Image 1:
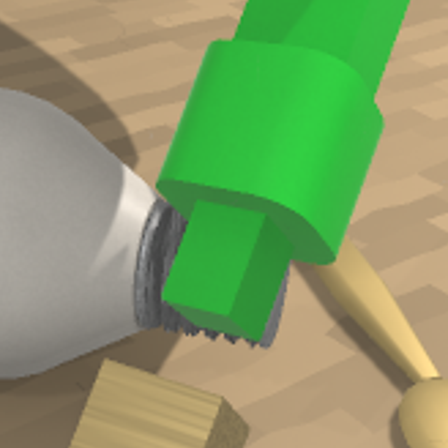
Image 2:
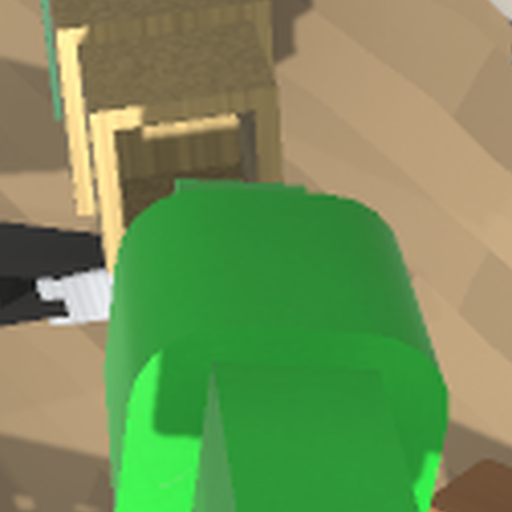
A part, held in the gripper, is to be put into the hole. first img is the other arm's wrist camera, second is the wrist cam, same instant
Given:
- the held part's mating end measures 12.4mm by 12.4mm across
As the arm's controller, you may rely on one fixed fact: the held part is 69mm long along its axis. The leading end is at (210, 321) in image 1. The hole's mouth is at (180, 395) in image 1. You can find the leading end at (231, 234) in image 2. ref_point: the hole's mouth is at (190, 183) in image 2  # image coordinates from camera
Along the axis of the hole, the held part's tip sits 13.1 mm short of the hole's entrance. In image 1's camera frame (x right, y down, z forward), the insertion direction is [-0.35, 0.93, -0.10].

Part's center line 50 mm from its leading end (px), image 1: (318, 30)
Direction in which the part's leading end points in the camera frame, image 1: [-0.34, 0.94, -0.06]
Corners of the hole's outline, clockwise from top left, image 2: (116, 132), (254, 113), (262, 233), (128, 251)
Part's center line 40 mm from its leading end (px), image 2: (278, 474)
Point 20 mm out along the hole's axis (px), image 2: (216, 279)
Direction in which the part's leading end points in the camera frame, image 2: [0.07, -0.53, 0.84]
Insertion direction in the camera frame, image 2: [0.03, -0.53, 0.85]
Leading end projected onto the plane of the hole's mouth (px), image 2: (213, 174)
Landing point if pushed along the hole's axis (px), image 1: (181, 397)
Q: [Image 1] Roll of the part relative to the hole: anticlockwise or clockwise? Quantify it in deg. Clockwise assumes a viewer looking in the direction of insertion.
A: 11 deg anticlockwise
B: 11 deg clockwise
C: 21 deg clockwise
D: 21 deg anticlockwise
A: B
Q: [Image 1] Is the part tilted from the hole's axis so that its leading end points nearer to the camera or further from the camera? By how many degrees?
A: Further, 3 deg
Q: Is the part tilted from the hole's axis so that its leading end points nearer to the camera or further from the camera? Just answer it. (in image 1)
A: Further
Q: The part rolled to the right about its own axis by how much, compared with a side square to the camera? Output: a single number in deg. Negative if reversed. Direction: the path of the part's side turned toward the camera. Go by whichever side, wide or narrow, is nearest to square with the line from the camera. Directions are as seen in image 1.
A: -31
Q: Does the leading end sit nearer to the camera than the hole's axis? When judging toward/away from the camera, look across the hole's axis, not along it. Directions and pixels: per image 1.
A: No
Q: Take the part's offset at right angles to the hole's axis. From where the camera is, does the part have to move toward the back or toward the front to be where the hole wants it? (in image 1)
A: front
